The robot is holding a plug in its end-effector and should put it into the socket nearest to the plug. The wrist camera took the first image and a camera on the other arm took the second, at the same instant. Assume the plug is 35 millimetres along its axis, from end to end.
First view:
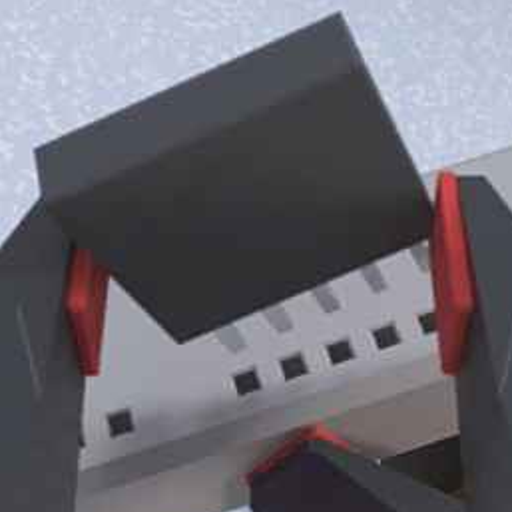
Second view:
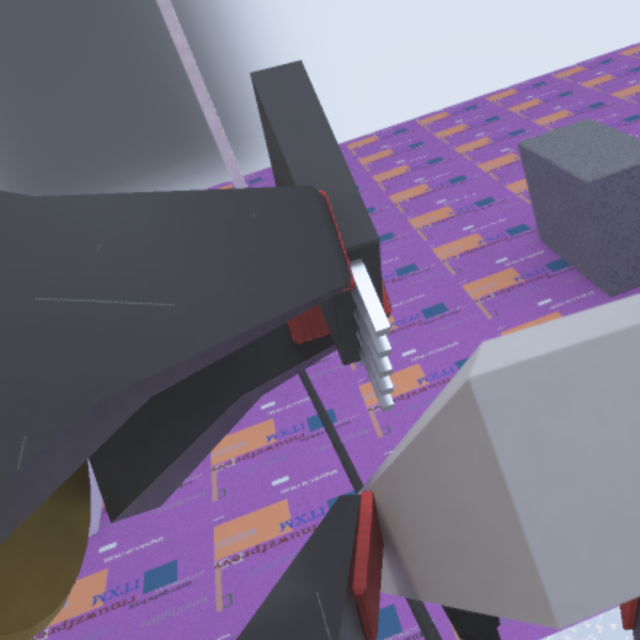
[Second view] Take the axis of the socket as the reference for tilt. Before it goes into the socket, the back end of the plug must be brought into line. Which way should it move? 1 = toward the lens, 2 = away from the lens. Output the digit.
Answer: 1
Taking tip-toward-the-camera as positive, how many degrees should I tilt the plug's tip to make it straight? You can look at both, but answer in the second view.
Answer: -14 degrees
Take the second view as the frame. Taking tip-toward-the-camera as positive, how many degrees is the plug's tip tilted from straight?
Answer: 14 degrees
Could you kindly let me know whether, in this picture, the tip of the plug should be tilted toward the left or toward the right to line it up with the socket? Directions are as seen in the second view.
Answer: The tip should be tilted toward the left.
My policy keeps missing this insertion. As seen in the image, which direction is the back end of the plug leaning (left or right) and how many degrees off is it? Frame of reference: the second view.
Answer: Left, 3 degrees
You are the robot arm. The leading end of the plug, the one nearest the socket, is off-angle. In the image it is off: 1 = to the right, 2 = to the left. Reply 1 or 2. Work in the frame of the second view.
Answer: 1
